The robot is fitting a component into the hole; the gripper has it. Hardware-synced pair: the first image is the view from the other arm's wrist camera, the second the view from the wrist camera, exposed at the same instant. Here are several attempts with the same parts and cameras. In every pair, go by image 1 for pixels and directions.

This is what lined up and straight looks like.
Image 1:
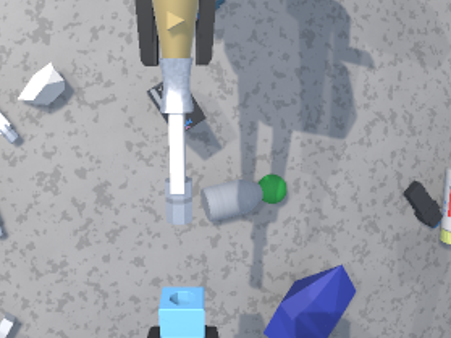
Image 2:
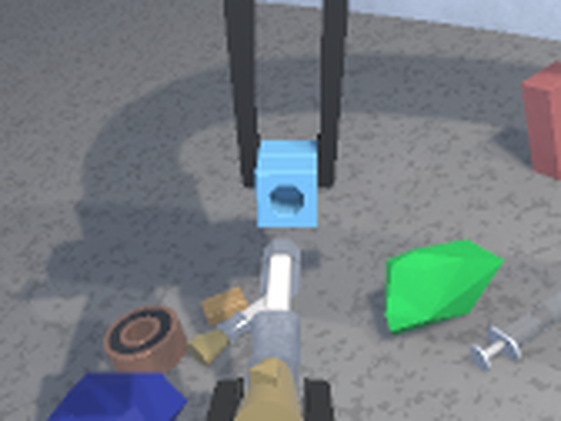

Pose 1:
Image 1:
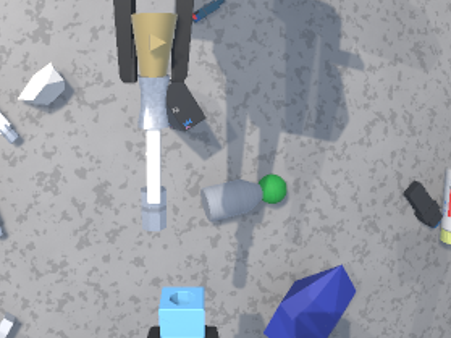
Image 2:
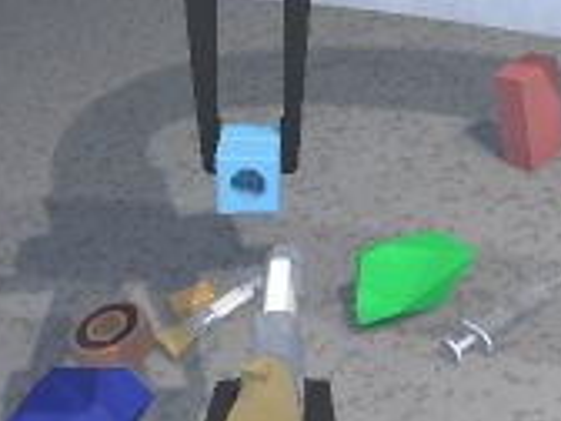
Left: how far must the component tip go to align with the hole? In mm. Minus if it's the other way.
-9
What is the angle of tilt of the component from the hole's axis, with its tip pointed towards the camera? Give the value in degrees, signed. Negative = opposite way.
-2
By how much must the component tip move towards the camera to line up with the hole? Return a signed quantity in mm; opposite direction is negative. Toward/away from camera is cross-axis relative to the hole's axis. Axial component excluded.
9
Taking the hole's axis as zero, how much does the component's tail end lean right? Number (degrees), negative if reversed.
2
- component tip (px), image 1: x=154, y=226
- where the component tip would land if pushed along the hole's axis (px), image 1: x=157, y=286

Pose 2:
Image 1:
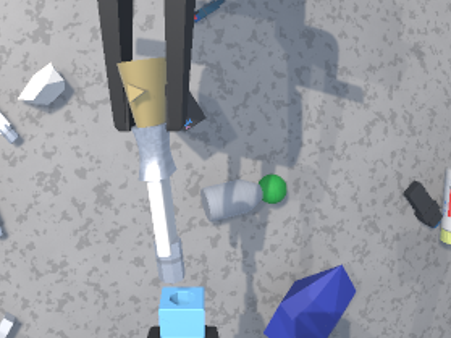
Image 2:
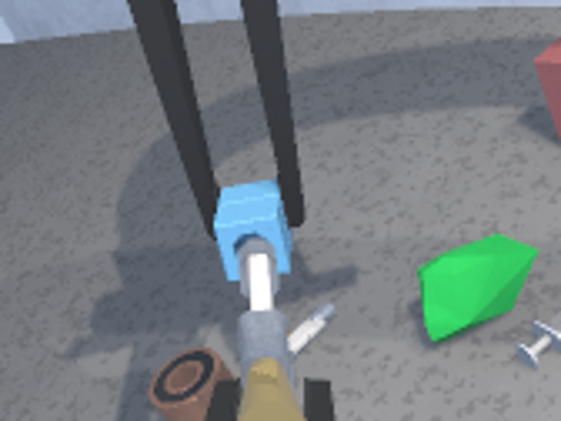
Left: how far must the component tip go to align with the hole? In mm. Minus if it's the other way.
-3
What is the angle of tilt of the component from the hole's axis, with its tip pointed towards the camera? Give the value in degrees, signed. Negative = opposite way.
2
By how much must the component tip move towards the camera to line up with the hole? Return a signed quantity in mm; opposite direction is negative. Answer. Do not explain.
-4
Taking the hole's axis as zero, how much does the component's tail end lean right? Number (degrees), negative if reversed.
-5
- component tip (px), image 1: x=172, y=277
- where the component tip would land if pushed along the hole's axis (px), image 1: x=173, y=303

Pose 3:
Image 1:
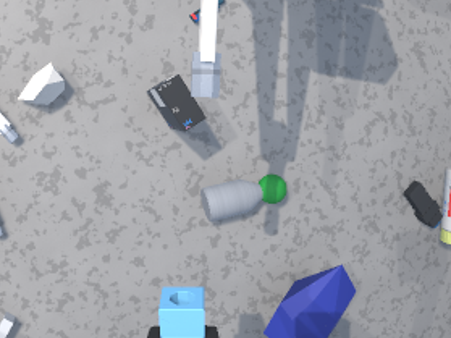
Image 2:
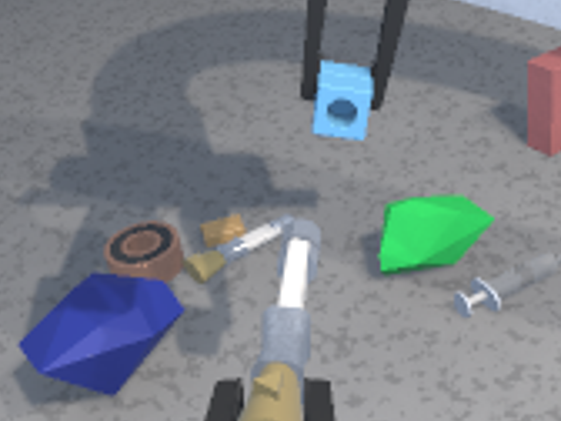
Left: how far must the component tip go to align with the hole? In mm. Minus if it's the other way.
8
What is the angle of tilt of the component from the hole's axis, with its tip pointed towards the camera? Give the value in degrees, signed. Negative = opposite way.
5
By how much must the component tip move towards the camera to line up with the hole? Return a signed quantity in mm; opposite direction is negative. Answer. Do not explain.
4
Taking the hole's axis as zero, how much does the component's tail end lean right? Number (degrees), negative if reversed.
3
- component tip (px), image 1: x=204, y=97
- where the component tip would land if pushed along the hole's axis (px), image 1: x=205, y=292
